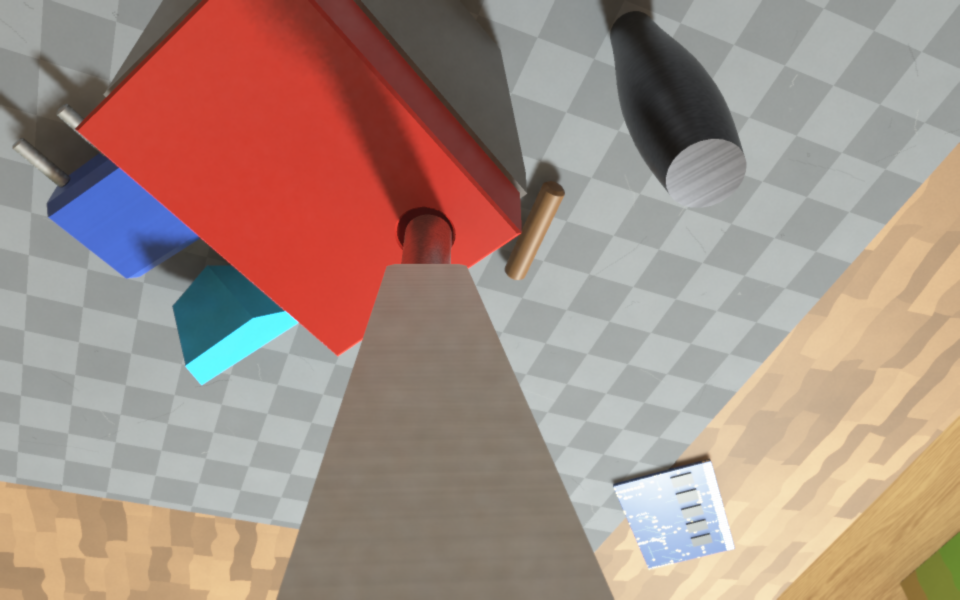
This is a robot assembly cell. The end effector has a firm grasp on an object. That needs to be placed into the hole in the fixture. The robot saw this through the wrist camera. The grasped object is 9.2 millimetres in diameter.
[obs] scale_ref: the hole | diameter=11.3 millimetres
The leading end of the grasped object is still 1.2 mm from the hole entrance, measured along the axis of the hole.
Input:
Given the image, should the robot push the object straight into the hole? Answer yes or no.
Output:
Yes. It's lined up and straight, so slide it straight in.

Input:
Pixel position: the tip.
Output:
[428, 235]

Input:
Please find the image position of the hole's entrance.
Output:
[425, 233]

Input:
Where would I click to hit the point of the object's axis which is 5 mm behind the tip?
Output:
[427, 248]

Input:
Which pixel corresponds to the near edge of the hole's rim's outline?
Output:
[428, 208]

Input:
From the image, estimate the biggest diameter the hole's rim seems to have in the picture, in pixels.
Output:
57 px

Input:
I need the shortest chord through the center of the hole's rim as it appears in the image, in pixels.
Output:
49 px

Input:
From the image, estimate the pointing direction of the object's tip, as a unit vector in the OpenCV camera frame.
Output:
[-0.01, -0.57, 0.82]

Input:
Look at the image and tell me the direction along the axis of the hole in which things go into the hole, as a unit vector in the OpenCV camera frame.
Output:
[0.02, -0.57, 0.82]

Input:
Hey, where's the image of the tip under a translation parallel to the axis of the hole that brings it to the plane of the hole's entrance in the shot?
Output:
[428, 231]

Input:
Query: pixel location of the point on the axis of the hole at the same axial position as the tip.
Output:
[424, 237]
